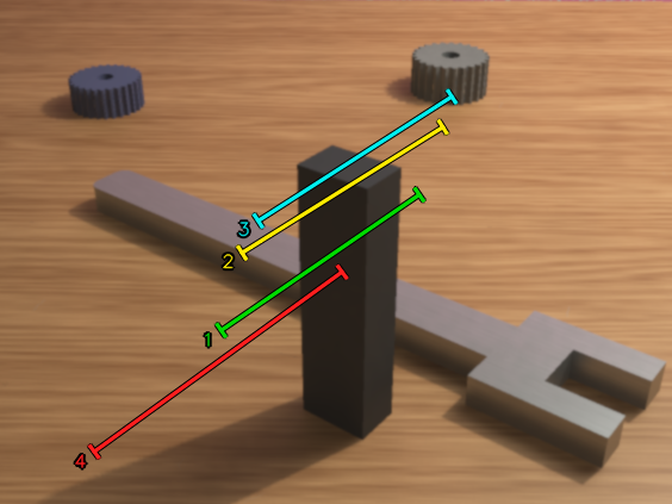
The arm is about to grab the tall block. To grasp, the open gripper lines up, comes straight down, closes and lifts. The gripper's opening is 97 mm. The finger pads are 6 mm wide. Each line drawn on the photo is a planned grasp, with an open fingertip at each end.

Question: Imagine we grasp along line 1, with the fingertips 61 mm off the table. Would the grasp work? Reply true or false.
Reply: true
